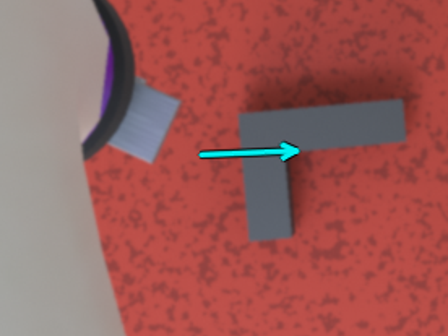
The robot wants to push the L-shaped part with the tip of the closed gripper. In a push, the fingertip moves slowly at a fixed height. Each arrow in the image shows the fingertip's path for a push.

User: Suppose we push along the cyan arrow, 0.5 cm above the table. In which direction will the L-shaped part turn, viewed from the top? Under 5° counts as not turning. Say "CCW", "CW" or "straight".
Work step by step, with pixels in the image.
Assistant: The push goes from (201, 154) to (295, 150).
In the image, it goes mostly right.
The center of mass is at (305, 150).
The push's line passes through the center of mass.
Pushing right, through the center of mass, slides it with almost no turn.
Answer: straight
